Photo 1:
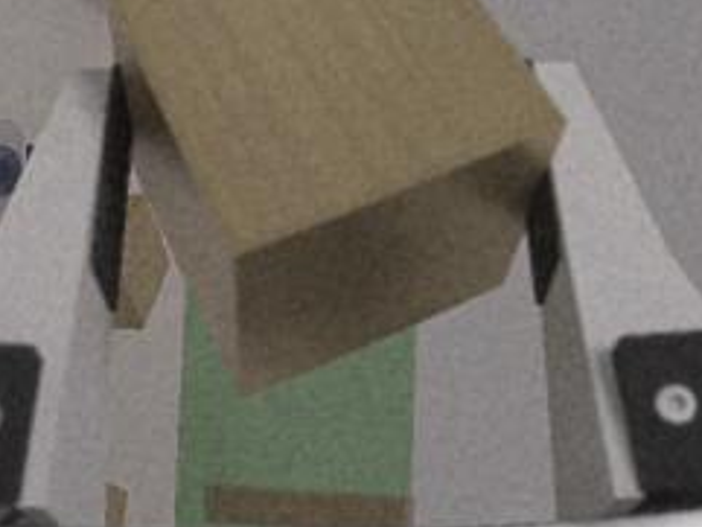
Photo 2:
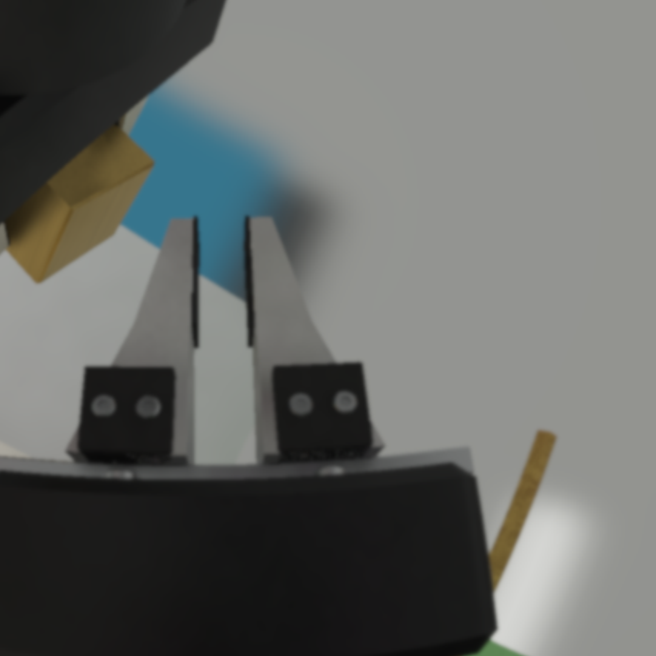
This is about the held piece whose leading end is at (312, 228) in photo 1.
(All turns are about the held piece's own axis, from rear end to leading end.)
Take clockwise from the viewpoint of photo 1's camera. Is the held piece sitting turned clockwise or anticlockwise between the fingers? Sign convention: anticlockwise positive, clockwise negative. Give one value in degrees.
25
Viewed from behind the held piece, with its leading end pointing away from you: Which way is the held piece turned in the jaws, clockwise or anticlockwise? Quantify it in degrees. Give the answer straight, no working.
25° anticlockwise
